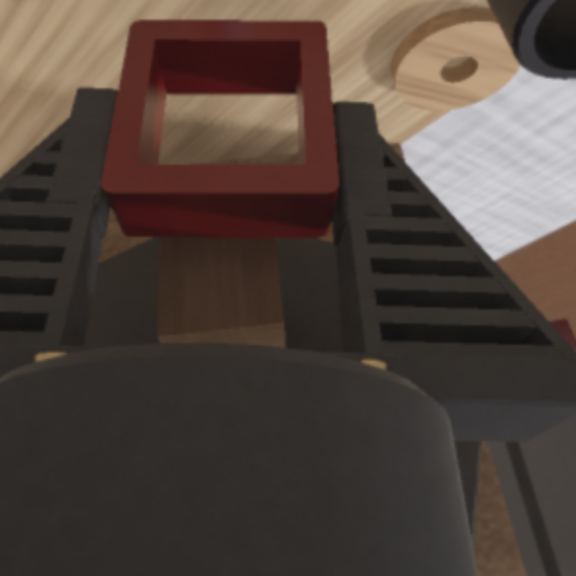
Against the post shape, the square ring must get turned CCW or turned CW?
CCW

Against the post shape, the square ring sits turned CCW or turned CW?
CW

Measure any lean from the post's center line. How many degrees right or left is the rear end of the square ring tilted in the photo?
2° right.

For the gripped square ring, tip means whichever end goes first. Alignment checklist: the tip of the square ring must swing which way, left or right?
right

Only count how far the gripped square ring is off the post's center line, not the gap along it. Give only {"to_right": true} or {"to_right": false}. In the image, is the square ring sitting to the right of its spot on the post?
{"to_right": true}

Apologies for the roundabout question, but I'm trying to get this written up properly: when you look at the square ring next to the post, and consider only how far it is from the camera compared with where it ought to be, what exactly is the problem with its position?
It's too far from the camera

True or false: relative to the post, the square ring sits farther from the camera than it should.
True

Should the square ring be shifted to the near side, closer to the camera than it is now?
Yes

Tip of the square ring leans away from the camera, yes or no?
Yes
